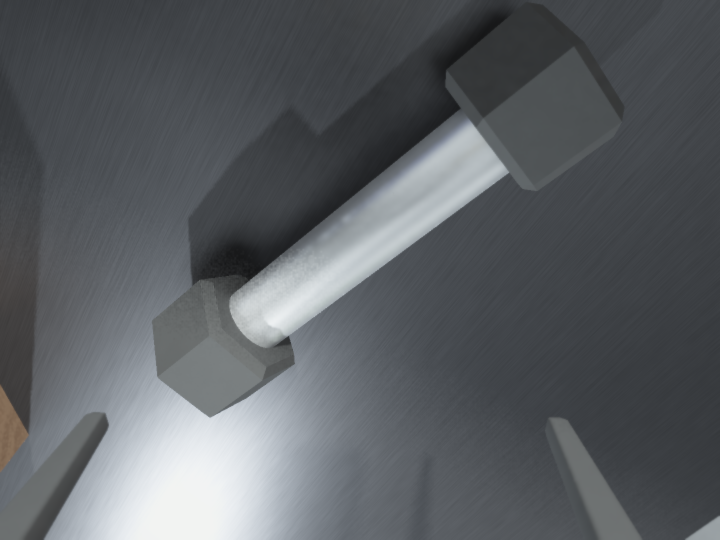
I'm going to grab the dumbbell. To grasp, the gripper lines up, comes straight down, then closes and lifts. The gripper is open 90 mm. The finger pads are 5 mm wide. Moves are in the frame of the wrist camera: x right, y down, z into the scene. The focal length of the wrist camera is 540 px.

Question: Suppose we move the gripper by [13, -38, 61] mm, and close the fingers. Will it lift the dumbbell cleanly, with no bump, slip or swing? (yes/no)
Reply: no
